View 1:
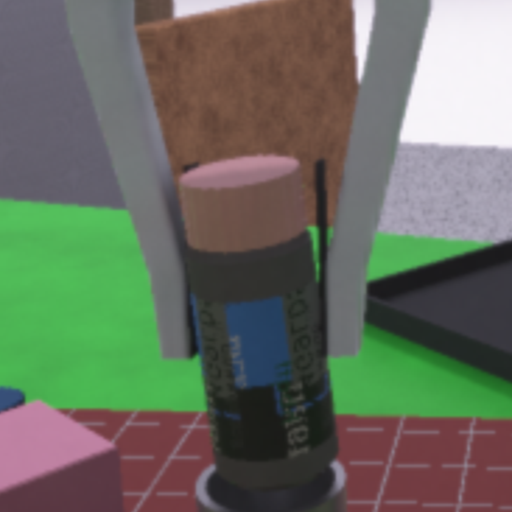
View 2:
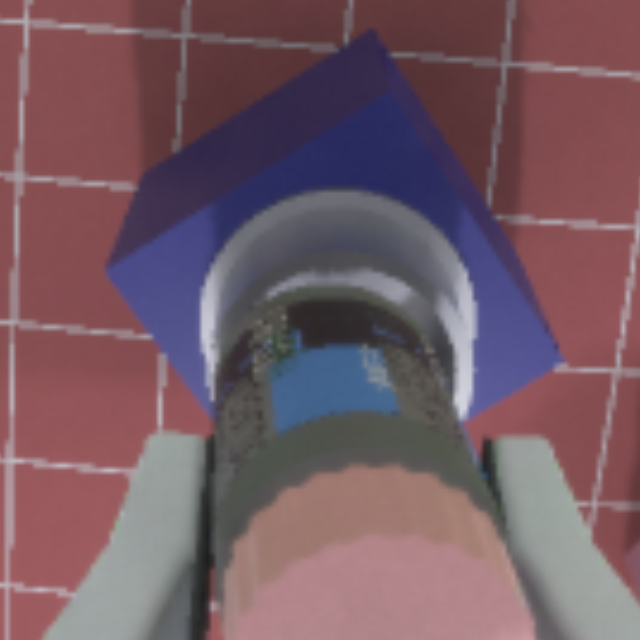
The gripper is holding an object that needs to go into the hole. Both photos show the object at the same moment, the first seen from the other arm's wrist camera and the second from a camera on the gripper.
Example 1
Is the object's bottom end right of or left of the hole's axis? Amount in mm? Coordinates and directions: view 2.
left, 1.8 mm
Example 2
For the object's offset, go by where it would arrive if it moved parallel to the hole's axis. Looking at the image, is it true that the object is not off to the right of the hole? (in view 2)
Yes
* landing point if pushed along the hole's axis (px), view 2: (324, 372)
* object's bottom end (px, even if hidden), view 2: (324, 384)
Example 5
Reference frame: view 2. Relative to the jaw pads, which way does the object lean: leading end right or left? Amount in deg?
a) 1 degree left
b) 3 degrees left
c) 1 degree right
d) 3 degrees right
b
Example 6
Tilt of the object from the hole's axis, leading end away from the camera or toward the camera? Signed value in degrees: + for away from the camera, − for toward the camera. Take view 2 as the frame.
1
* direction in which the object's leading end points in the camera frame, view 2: [-0.08, -0.18, 0.98]
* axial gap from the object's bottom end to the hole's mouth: 3.3 mm
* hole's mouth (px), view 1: (270, 480)
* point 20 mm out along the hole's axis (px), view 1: (263, 381)
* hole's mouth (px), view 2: (341, 377)
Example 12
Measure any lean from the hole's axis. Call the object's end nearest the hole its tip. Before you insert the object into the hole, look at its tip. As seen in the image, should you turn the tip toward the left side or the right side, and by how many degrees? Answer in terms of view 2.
The right side, 3 degrees
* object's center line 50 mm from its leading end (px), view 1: (245, 215)
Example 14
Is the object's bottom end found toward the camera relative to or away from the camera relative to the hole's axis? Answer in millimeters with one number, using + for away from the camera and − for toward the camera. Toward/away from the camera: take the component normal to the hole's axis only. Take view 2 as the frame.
-0.6
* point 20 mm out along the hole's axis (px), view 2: (346, 453)
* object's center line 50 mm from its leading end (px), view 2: (371, 614)
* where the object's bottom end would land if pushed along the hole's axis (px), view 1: (279, 481)
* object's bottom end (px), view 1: (278, 465)
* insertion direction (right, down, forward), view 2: [-0.02, -0.20, 0.98]
